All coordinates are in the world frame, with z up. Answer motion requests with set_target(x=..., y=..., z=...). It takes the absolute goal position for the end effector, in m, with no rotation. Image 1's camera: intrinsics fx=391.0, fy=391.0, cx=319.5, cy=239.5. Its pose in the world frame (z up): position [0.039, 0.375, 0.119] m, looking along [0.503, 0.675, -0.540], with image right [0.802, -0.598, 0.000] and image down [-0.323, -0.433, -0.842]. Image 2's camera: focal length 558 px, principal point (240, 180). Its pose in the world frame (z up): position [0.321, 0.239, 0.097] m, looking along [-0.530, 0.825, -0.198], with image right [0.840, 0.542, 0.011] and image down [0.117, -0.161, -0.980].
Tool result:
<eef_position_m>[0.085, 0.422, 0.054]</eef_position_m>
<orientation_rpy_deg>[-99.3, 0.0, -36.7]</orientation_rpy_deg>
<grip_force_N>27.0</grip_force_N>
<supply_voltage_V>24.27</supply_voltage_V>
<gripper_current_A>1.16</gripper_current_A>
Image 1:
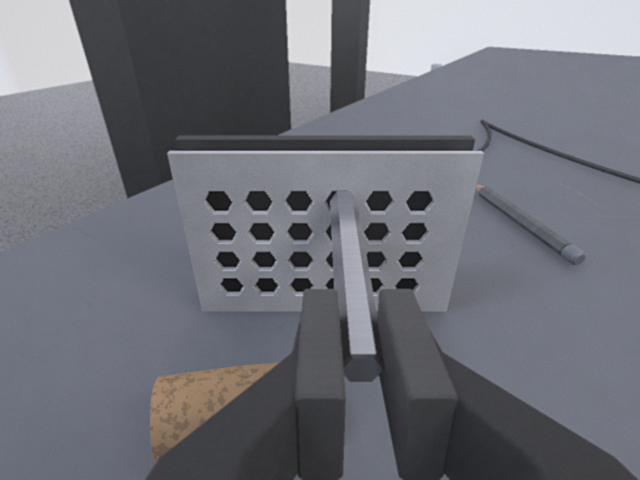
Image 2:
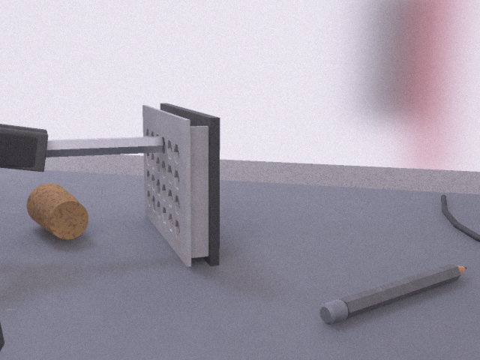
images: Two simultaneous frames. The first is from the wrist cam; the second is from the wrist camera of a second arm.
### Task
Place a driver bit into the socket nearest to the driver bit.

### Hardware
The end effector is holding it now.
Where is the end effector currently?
[0.085, 0.422, 0.054]
